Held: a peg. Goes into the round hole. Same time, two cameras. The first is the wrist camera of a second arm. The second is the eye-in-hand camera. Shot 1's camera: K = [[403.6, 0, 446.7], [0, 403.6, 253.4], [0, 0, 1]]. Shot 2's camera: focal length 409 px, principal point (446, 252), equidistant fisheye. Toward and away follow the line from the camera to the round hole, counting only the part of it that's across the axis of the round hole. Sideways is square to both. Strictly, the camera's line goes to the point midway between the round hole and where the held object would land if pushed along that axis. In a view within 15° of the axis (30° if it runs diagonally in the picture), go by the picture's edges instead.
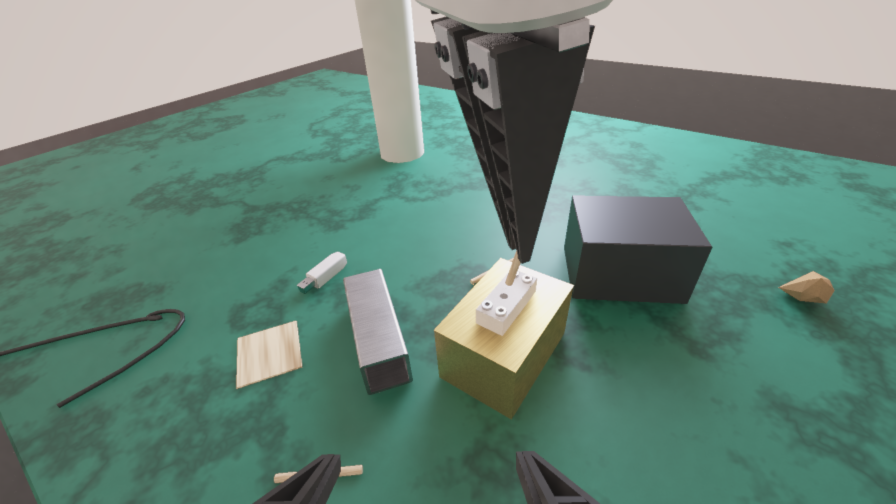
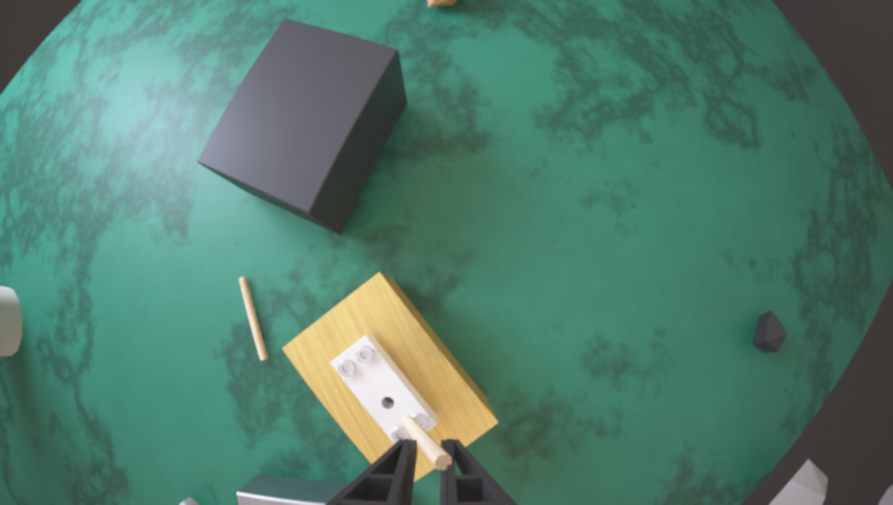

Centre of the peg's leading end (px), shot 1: (508, 283)
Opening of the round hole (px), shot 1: (503, 296)
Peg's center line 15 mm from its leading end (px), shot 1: (515, 266)
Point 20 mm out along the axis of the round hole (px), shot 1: (505, 270)
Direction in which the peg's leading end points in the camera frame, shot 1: [-0.09, 0.63, 0.77]
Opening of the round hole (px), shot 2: (387, 402)
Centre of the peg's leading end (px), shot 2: (407, 421)
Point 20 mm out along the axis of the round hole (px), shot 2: (379, 416)
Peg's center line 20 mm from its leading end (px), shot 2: (419, 435)
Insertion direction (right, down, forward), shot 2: [-0.01, 0.13, 0.99]
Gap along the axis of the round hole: 1.89 cm
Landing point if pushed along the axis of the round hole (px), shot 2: (411, 407)
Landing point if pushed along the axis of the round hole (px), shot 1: (507, 307)
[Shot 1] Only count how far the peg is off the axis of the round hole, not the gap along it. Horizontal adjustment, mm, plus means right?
-2.4 mm
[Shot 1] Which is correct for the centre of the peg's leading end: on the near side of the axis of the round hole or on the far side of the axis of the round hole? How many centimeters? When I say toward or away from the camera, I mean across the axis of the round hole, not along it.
0.90 cm to the near side
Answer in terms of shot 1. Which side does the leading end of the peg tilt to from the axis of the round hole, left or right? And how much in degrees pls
10 degrees left
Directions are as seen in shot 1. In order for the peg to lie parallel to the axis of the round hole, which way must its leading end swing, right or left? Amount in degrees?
10 degrees right
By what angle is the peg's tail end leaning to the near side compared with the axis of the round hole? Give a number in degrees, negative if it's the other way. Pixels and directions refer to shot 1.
12
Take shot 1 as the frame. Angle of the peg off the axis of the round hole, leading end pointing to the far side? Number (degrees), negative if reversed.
12
